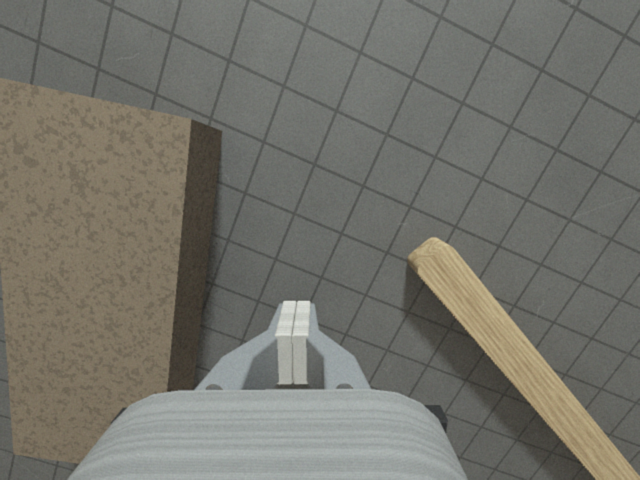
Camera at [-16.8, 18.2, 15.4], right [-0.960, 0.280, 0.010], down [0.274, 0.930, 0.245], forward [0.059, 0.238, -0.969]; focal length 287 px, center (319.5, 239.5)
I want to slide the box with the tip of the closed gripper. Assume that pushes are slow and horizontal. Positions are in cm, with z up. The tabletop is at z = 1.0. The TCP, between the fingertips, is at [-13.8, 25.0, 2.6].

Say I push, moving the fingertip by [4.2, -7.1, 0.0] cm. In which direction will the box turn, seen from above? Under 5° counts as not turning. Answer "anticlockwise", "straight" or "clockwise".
anticlockwise

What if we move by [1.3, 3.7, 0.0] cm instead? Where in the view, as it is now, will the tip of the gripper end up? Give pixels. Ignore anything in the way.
[294, 388]

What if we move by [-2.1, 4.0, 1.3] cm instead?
[362, 395]

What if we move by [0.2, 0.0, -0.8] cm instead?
[295, 314]
